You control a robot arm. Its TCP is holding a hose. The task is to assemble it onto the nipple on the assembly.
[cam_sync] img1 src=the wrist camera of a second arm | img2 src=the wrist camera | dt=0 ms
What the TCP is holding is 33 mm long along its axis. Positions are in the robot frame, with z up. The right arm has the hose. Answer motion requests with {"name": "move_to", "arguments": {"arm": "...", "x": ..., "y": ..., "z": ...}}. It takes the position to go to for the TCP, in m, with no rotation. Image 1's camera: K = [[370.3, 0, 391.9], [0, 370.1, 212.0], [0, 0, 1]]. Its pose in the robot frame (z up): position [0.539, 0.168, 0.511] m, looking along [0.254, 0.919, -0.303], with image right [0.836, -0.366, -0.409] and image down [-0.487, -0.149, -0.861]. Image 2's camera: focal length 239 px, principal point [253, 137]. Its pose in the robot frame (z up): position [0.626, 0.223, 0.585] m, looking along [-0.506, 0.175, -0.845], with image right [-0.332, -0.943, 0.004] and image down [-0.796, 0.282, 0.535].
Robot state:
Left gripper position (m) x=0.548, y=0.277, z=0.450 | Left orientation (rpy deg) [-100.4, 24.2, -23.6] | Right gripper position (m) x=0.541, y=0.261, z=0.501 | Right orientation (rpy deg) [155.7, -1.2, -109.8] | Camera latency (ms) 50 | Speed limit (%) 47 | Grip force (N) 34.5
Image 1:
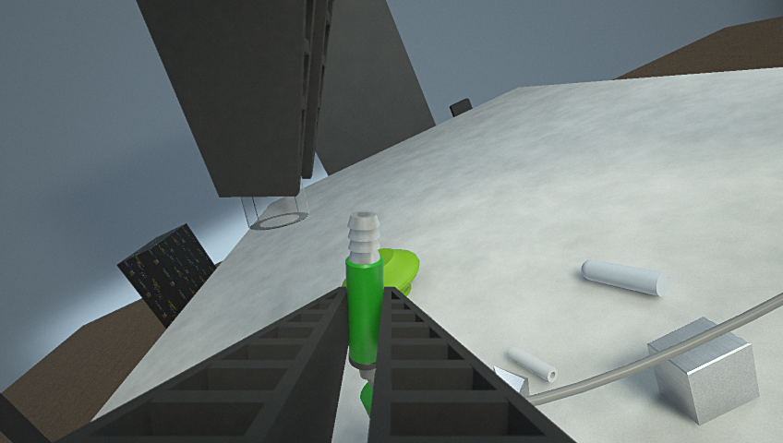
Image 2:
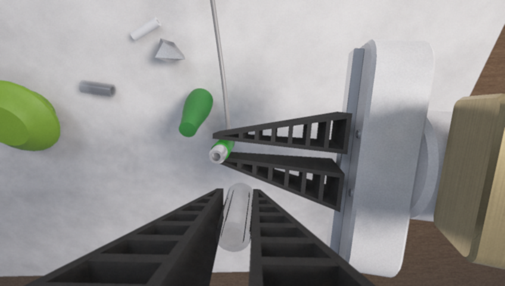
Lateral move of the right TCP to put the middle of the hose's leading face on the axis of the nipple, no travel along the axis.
{"name": "move_to", "arguments": {"arm": "right", "x": 0.563, "y": 0.268, "z": 0.493}}
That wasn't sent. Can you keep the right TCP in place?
{"name": "move_to", "arguments": {"arm": "right", "x": 0.541, "y": 0.261, "z": 0.501}}
